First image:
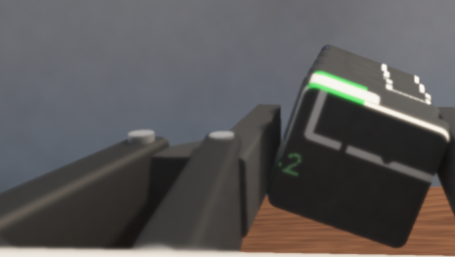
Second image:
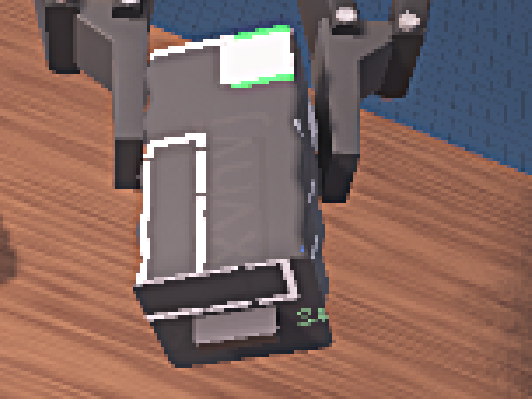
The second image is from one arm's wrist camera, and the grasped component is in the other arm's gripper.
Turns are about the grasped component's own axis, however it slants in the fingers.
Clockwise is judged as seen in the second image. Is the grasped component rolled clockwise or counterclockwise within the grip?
Counterclockwise

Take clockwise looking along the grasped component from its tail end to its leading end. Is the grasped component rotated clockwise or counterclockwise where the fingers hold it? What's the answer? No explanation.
Clockwise

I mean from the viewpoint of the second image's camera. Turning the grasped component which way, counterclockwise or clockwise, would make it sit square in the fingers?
Clockwise
